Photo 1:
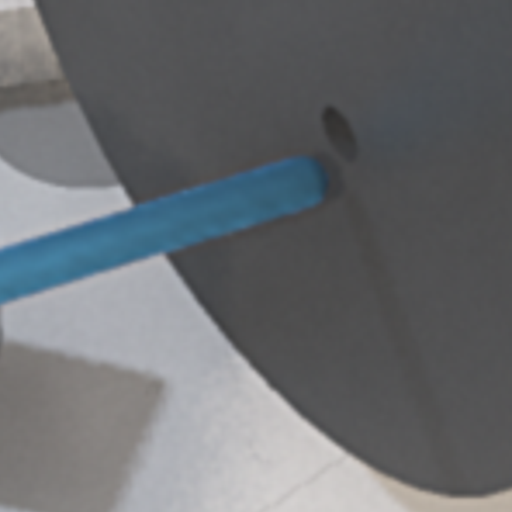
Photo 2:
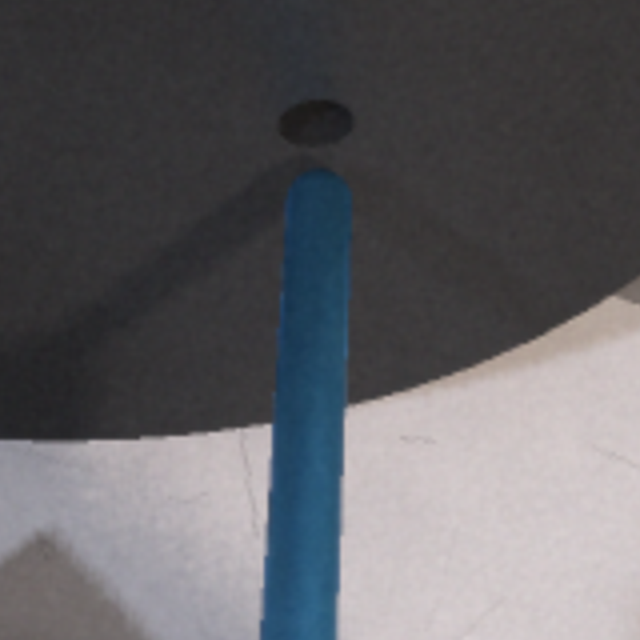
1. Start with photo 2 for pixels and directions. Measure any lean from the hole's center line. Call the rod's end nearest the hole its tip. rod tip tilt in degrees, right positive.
6
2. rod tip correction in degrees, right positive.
-6
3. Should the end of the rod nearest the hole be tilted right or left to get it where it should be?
left
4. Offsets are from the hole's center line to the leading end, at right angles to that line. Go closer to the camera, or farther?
Closer.
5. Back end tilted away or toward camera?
toward
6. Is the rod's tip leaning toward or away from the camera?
It's leaning away from the camera.
